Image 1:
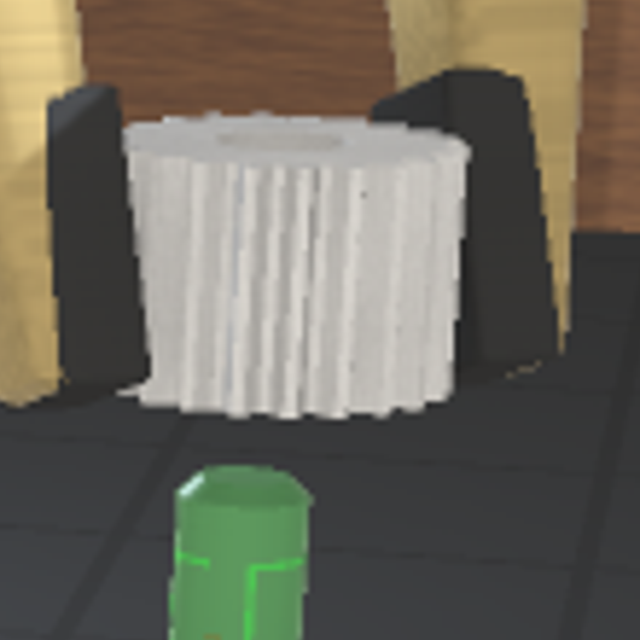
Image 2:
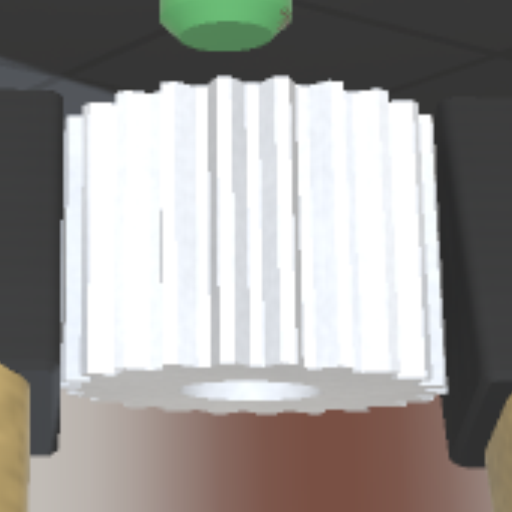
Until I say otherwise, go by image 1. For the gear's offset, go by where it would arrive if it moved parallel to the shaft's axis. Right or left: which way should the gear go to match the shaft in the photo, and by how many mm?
Left, 1 mm
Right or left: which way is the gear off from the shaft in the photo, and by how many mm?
Right, 1 mm
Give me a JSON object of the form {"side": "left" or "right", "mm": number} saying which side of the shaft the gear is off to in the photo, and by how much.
{"side": "right", "mm": 1}
